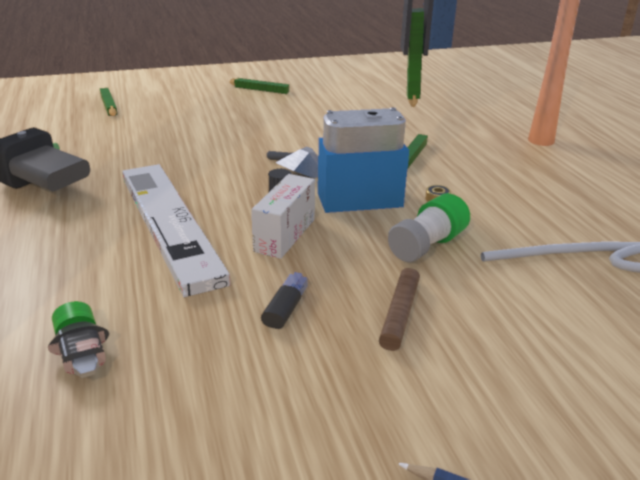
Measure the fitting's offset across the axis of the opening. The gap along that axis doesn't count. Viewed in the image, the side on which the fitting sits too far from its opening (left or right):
Right

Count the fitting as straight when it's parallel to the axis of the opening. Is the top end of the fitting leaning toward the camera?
Yes

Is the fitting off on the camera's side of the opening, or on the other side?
the other side

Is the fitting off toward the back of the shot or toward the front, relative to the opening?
Toward the back

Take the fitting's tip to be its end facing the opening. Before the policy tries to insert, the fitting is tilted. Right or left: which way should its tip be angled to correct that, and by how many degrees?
Left, 3 degrees

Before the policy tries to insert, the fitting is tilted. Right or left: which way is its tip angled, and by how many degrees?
Right, 3 degrees
